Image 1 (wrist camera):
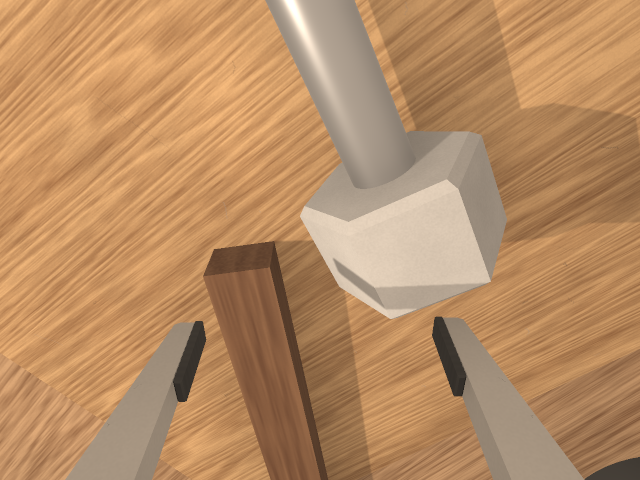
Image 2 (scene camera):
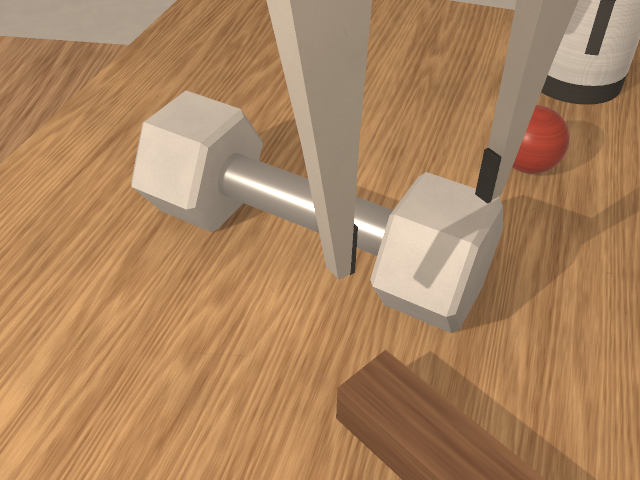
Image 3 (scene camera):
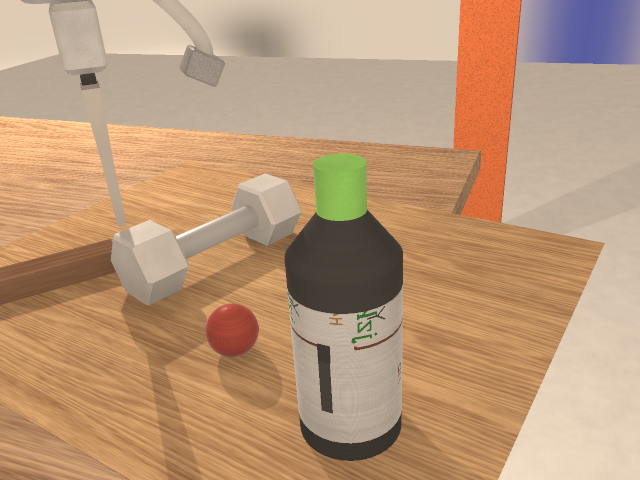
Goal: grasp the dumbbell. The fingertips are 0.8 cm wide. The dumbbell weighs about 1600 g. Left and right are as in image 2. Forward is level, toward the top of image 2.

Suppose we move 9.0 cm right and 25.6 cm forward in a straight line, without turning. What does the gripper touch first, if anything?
The bottle
